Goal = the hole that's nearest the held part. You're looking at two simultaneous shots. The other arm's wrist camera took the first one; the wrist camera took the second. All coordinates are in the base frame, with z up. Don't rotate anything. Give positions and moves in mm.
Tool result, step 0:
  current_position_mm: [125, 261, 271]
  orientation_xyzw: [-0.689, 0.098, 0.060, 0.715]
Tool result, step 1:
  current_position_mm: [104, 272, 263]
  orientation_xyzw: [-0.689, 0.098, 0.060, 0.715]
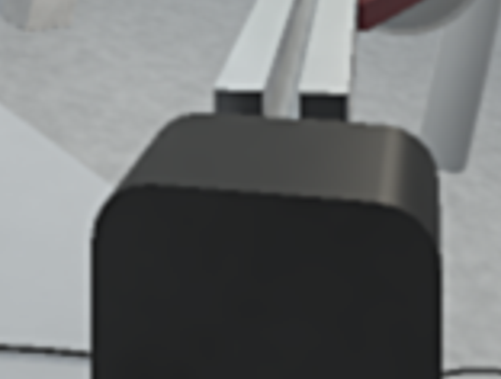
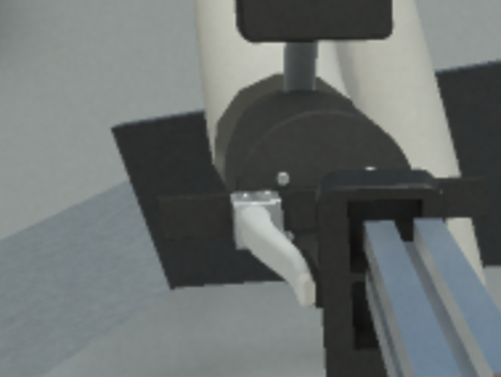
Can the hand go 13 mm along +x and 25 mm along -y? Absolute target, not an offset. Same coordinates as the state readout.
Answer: [117, 247, 263]
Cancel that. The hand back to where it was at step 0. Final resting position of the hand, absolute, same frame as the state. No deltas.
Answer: [125, 261, 271]
